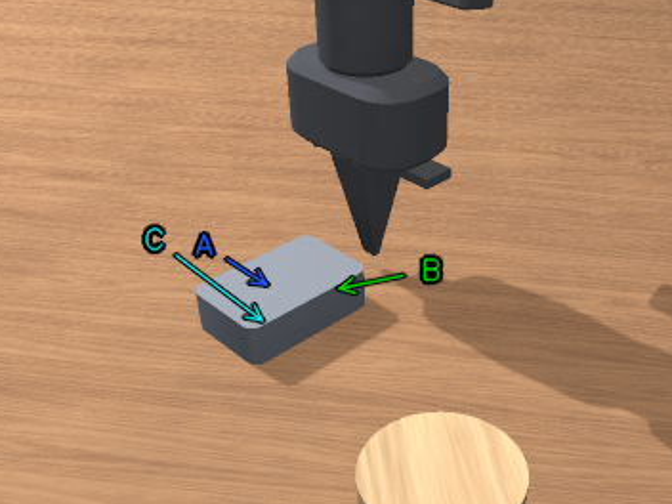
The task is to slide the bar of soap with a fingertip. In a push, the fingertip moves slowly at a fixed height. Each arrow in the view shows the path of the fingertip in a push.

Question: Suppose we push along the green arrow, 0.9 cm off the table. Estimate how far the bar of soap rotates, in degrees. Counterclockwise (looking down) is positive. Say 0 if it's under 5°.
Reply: 0
